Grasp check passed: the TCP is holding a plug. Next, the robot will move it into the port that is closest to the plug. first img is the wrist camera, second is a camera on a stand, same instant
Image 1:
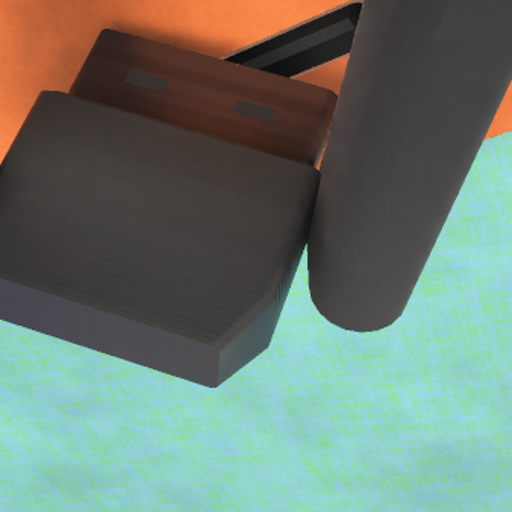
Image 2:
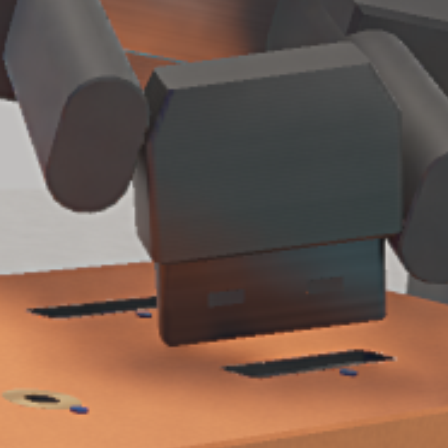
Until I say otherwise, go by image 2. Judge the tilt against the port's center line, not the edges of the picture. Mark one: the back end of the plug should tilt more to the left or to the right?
right

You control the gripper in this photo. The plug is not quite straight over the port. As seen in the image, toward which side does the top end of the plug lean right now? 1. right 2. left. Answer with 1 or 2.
2

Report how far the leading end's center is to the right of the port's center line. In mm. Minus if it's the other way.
-5

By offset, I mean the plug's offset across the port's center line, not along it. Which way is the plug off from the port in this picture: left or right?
left

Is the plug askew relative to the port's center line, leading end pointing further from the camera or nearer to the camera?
further

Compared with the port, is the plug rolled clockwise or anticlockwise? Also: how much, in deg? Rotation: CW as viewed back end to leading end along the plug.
clockwise, 35.8 degrees

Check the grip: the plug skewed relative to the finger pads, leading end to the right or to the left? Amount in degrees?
right, 19.1 degrees
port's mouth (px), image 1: (263, 65)
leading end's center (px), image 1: (217, 73)
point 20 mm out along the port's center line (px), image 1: (244, 195)
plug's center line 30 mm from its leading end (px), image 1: (111, 306)
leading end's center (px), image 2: (272, 326)
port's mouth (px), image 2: (310, 363)
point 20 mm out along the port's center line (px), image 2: (330, 198)
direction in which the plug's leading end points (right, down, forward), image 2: [0.14, 0.92, 0.36]
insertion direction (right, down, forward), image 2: [-0.06, 0.98, 0.19]
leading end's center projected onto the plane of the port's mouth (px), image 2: (268, 358)
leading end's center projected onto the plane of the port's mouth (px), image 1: (222, 49)

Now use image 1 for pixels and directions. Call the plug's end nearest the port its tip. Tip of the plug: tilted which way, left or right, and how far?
11.0° to the right

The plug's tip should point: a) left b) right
a
